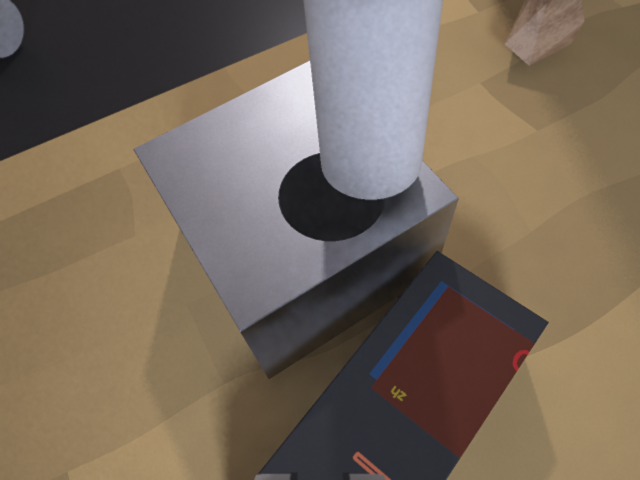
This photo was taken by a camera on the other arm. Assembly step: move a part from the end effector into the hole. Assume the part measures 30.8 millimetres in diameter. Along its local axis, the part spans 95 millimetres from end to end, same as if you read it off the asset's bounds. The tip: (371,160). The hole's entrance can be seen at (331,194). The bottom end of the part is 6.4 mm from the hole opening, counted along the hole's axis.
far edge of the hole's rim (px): (332,151)
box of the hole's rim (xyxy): [278, 151, 386, 241]
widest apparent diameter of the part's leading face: 100 px
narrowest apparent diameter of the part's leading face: 74 px
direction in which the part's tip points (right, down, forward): [0.07, 0.56, 0.83]
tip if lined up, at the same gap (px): (330,182)
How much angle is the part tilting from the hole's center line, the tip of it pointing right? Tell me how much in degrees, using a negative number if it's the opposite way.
1
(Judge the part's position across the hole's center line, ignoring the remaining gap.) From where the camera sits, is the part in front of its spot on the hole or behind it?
behind
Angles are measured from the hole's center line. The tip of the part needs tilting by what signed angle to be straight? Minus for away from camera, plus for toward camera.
-5°
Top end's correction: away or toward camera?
toward
